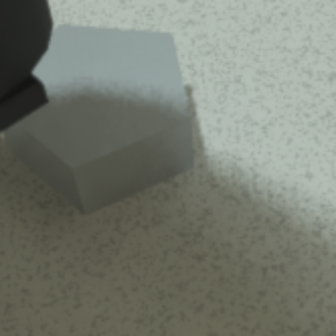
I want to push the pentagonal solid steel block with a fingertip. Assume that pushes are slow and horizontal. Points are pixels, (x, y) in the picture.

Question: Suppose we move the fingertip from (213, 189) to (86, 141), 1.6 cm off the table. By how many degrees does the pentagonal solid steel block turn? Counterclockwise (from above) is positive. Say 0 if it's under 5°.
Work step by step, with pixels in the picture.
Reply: In the picture, it goes mostly left.
The center of mass is at (103, 111). Projected to the push's height, it's at (100, 99).
The push's line passes below the center of mass.
Pushing left, below the center of mass, turns it clockwise.
Answer: -20
